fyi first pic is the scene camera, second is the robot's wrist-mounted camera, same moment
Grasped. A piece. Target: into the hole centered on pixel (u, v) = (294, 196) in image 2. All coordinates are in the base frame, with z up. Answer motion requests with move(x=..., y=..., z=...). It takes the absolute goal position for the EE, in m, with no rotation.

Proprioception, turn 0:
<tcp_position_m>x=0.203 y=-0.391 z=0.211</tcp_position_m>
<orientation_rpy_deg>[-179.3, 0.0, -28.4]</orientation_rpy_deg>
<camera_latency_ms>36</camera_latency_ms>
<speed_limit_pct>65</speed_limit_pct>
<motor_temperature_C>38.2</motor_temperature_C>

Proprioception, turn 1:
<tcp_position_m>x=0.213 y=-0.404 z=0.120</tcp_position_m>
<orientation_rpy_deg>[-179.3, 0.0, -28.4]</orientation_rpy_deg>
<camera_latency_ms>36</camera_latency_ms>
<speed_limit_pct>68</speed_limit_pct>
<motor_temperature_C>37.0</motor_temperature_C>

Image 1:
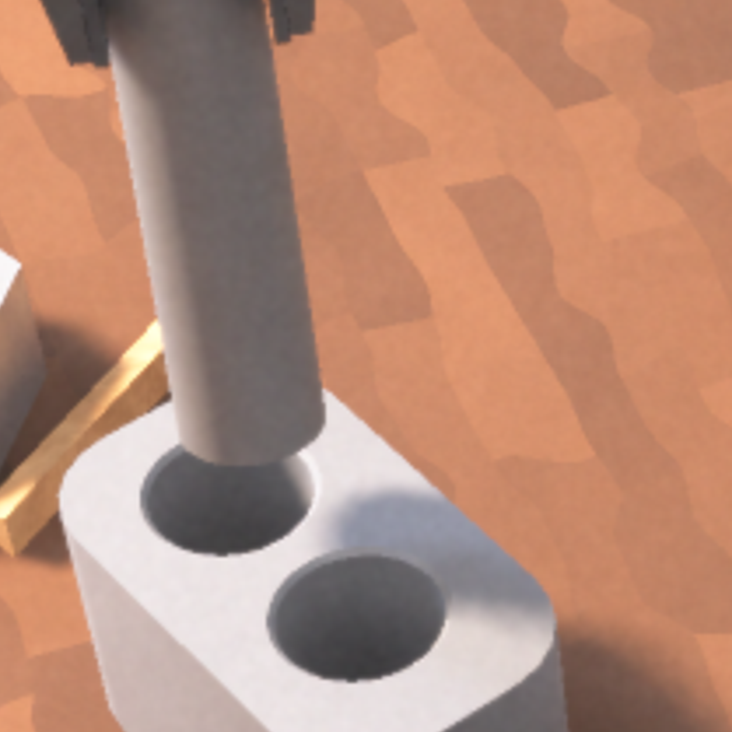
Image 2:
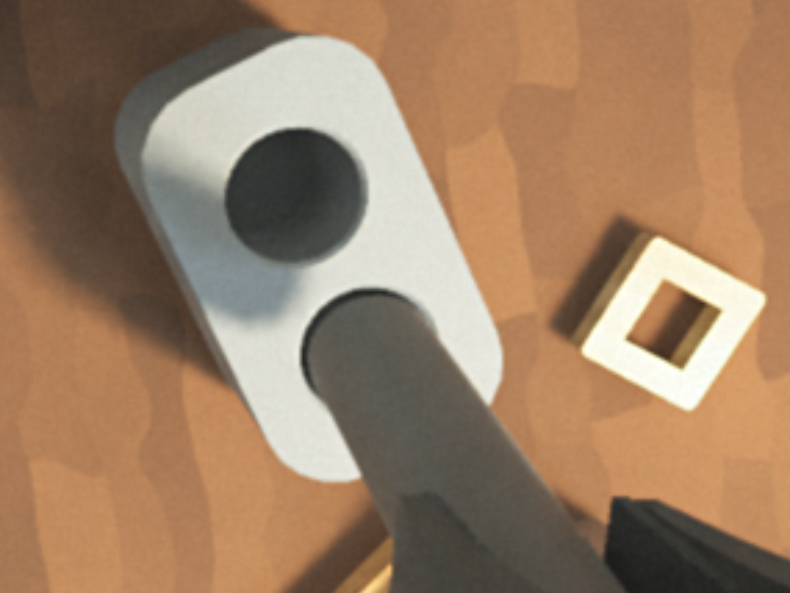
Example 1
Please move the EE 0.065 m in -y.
move(x=0.213, y=-0.469, z=0.120)
